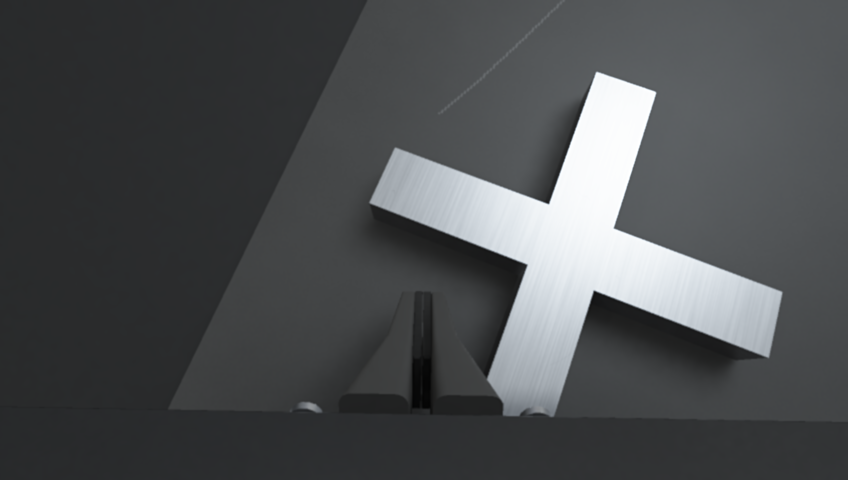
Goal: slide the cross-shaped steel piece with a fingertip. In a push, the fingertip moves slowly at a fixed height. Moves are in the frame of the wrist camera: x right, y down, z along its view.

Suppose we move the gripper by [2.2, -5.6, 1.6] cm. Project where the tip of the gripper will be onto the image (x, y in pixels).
[498, 115]

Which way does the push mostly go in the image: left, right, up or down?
up

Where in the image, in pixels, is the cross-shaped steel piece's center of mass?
[563, 252]

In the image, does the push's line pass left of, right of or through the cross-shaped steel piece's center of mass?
Left of it

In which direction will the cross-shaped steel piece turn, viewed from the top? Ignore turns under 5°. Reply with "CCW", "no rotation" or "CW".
CW
